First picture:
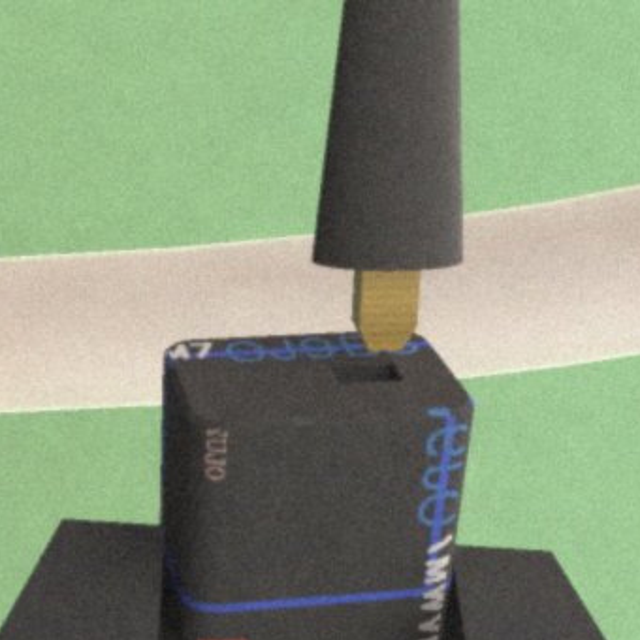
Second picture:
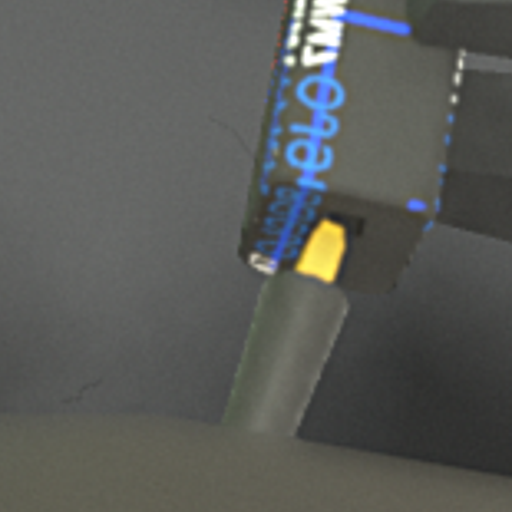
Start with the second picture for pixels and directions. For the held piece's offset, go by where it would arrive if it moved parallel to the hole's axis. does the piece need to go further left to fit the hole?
no
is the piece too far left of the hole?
yes
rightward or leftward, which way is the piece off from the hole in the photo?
leftward
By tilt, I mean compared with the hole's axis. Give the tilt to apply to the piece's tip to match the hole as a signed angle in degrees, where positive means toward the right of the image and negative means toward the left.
-9°
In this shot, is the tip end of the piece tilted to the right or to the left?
It's tilted to the right.
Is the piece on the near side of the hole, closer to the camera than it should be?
Yes
